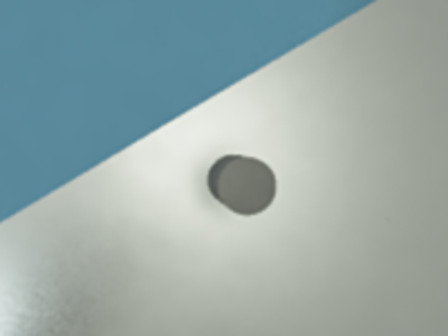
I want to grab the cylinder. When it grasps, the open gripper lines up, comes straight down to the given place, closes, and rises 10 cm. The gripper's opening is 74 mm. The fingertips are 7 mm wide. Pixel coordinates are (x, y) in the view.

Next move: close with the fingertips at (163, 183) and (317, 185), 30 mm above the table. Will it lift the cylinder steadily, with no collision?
Yes
